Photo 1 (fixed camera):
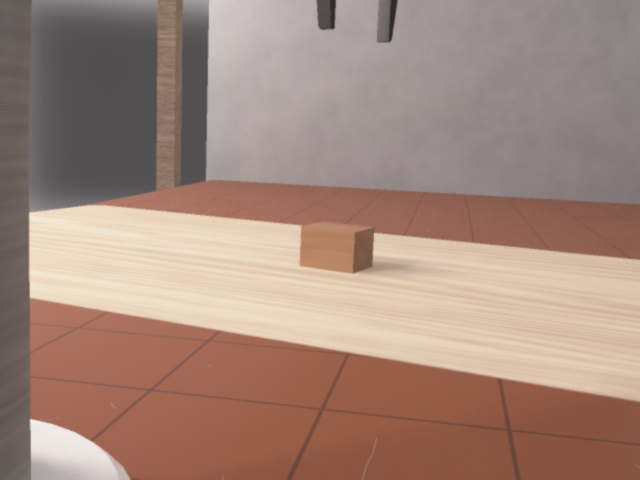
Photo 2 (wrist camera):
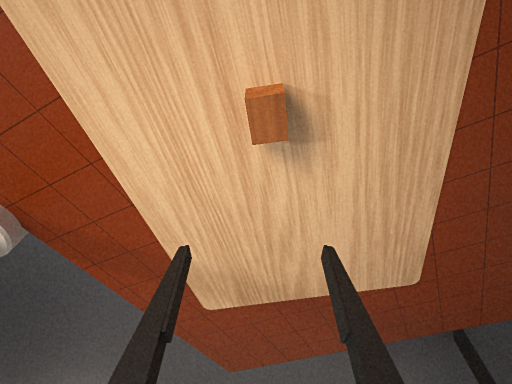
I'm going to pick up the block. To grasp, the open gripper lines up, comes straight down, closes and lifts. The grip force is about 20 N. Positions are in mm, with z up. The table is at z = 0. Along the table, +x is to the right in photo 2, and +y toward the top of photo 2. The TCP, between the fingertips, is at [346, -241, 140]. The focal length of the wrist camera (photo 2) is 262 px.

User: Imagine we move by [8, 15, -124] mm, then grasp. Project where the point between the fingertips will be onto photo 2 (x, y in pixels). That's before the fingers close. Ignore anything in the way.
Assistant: [266, 113]

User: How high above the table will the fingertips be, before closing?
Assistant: 17 mm

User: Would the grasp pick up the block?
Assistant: Yes.
